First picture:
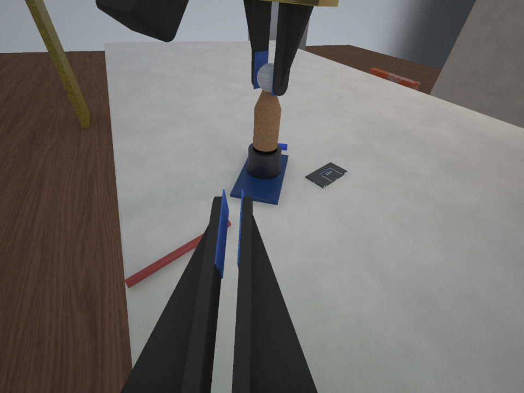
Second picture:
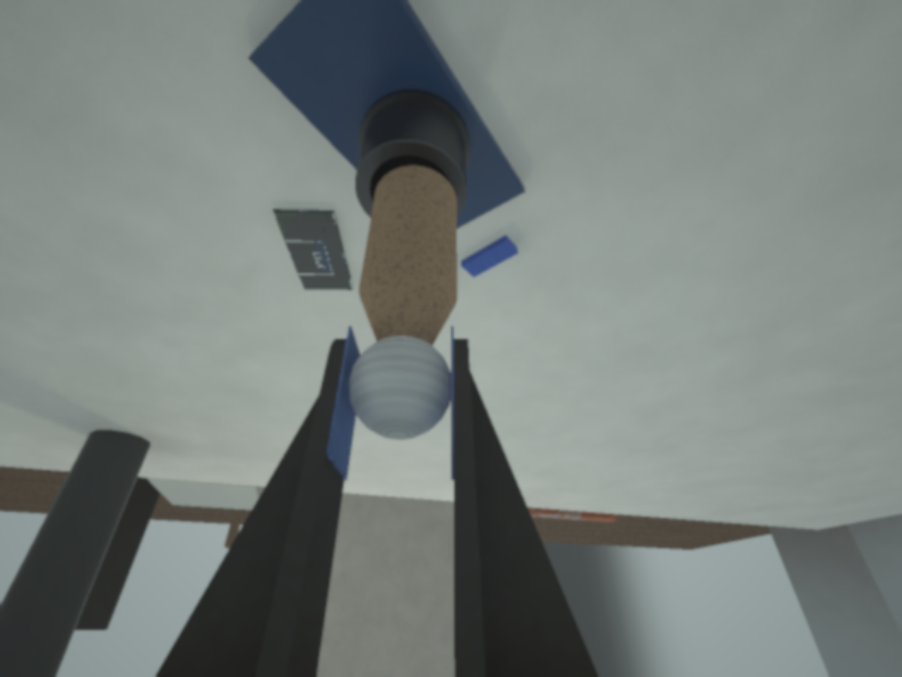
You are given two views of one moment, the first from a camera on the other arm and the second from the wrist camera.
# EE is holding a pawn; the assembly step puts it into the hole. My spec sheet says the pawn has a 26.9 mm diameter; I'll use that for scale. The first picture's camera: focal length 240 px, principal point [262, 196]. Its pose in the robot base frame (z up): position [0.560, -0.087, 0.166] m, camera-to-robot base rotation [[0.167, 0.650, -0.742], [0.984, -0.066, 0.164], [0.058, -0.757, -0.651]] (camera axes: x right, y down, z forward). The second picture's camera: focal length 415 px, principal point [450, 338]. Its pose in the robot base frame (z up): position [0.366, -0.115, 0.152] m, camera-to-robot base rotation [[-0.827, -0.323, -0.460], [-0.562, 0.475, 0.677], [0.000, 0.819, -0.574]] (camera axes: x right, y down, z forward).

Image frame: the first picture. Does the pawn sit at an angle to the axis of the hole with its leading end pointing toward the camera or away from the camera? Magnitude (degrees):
0°

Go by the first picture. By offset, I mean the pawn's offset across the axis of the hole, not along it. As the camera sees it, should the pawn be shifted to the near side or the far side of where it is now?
the near side

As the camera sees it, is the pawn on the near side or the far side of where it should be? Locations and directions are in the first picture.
the far side
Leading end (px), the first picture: [265, 145]
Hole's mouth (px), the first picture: [265, 148]
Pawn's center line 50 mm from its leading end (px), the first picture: [268, 99]
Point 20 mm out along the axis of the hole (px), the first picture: [266, 131]
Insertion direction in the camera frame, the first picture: [-0.06, 0.76, 0.65]
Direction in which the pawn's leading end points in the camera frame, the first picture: [-0.05, 0.76, 0.65]
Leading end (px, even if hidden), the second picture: [415, 202]
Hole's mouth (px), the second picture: [411, 193]
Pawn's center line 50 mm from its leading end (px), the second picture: [406, 321]
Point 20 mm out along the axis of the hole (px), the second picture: [407, 234]
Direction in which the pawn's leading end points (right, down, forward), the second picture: [0.00, -0.82, 0.58]
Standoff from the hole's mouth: 2.2 mm
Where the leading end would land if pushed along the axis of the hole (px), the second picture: [416, 197]
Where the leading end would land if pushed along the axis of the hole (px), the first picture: [265, 147]

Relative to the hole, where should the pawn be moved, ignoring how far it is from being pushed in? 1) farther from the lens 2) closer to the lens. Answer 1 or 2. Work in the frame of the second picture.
2

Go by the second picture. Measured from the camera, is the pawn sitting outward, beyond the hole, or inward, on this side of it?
Outward
